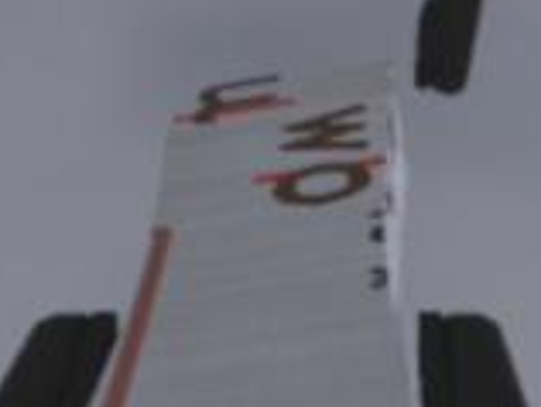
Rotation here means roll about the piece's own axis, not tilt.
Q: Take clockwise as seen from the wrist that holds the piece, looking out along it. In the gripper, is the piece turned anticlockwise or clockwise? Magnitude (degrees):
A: 9.7° anticlockwise

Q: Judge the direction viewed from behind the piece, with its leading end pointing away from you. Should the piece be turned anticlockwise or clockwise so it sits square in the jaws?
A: Clockwise

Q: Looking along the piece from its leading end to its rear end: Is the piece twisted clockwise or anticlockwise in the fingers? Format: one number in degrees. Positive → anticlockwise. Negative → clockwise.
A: -9.7

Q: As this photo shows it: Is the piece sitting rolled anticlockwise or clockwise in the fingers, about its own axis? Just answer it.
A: Anticlockwise
